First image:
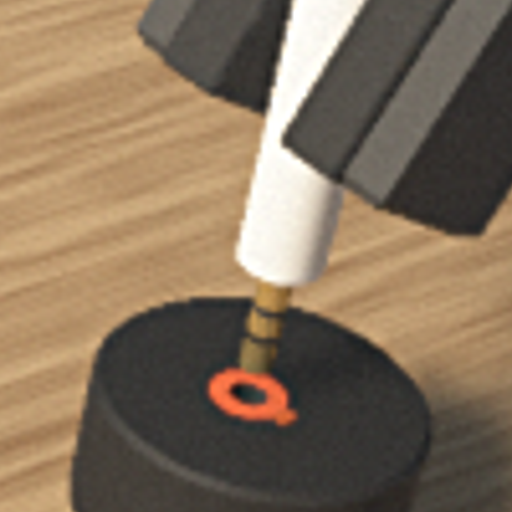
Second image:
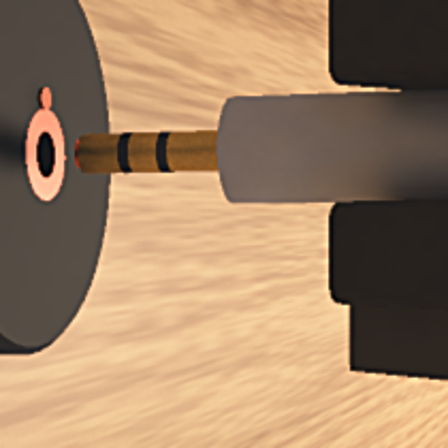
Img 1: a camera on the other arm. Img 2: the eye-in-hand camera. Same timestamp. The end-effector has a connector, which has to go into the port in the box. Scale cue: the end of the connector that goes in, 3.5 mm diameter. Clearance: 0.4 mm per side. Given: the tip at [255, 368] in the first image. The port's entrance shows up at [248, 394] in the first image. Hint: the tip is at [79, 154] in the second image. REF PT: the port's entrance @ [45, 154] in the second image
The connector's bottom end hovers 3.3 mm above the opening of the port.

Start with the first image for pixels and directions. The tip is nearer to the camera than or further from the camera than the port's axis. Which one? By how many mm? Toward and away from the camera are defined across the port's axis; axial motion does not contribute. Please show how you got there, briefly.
The first image: tip at [255, 368], port at [248, 394]
The second image: tip at [79, 154], port at [45, 154]
Let g be the gap along the axis, d the offset away from the first image's camera, and s the offset to the right in the first image
s ≈ 0.0 mm
In the first image it looks 2.8 mm out along the axis: 0.82 g + 0.58 d = 2.8
In the second image it looks 3.0 mm out along the axis: 0.91 g - 0.33 d - 0.25 s = 3.0
Solving: g = 3.3 mm, d = 0.1 mm
Answer: 0.1 mm further
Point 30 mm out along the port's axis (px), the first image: [307, 155]
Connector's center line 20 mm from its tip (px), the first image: [293, 210]
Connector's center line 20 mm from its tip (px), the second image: [302, 148]
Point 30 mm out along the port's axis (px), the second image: [383, 146]
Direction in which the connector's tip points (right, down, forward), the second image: [-0.93, 0.00, 0.37]
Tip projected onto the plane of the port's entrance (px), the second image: [45, 154]
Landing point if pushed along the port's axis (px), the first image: [248, 394]
